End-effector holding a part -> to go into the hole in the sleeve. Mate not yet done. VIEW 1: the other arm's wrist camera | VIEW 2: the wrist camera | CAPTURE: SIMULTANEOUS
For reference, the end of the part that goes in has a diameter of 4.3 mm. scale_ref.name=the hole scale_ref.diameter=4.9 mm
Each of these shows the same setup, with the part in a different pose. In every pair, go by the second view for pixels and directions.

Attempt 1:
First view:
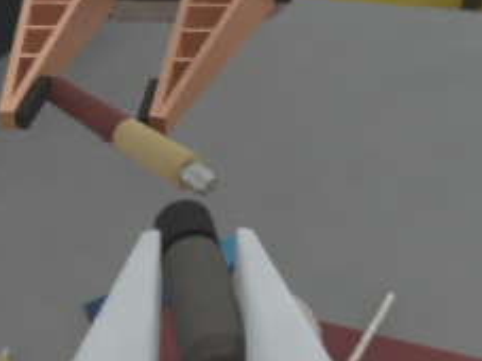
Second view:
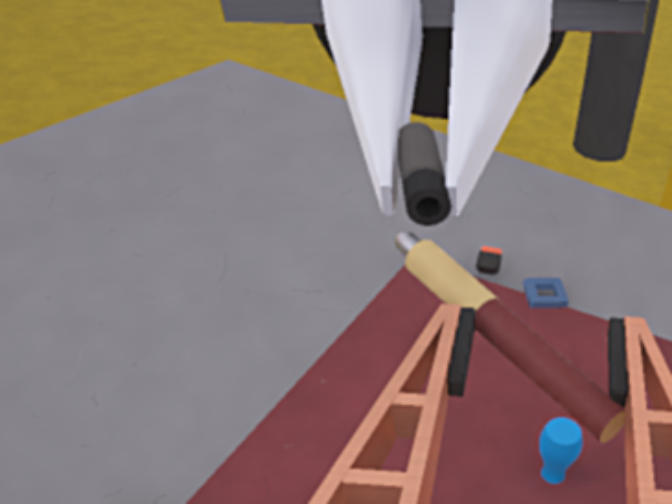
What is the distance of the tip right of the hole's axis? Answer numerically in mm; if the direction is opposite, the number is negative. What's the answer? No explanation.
-6

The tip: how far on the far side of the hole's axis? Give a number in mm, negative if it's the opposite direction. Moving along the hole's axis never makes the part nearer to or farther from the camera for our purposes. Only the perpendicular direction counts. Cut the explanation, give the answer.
0

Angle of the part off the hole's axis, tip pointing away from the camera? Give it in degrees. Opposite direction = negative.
-5
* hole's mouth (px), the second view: (428, 207)

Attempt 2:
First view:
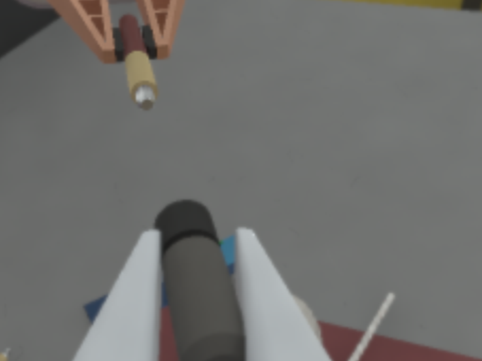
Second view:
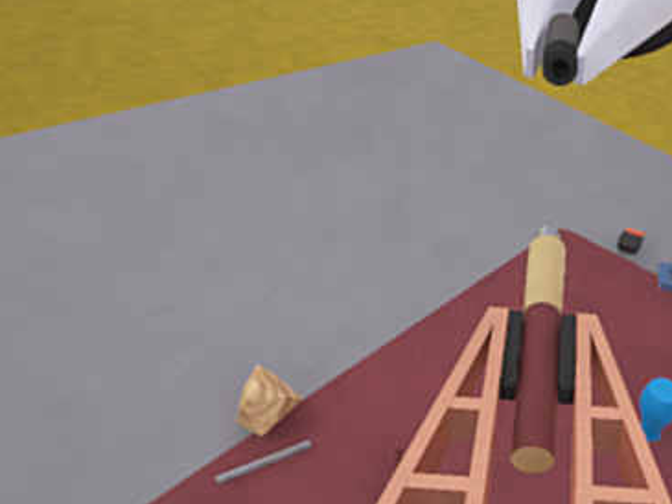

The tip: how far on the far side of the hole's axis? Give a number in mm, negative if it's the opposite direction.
8

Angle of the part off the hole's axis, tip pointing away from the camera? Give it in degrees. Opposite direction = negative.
0
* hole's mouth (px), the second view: (559, 69)

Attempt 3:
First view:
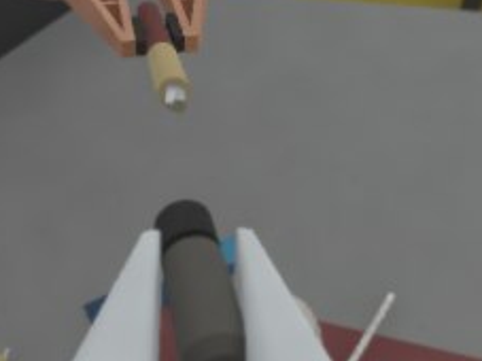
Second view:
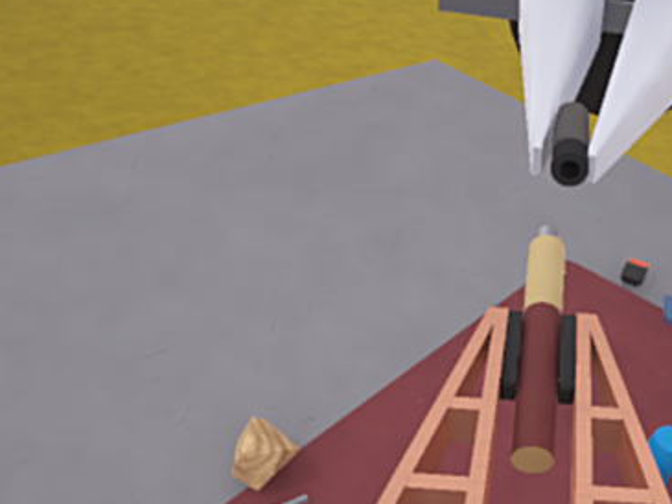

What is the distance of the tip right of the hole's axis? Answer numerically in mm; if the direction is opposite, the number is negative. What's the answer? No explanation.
-4

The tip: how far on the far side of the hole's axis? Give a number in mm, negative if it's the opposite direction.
-4

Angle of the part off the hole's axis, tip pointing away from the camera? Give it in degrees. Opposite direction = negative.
0
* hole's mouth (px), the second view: (569, 170)

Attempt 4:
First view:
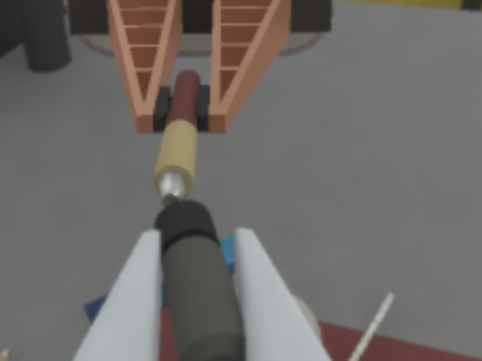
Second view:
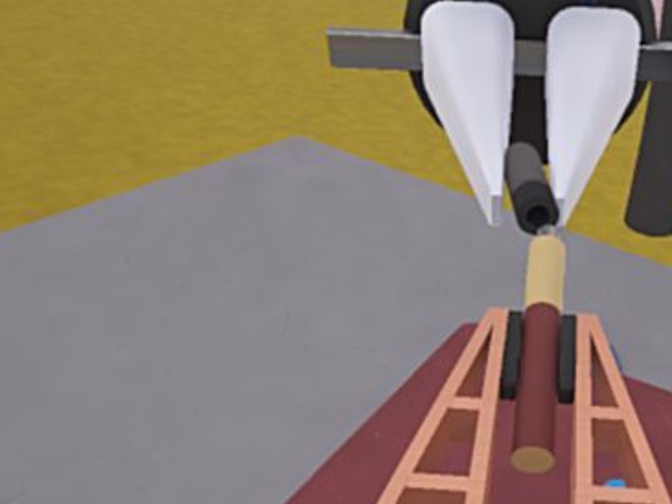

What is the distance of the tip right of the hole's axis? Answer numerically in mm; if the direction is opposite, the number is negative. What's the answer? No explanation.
1

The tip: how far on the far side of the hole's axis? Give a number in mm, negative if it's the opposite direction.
0

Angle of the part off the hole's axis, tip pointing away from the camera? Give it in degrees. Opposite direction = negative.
-1
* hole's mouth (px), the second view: (538, 216)
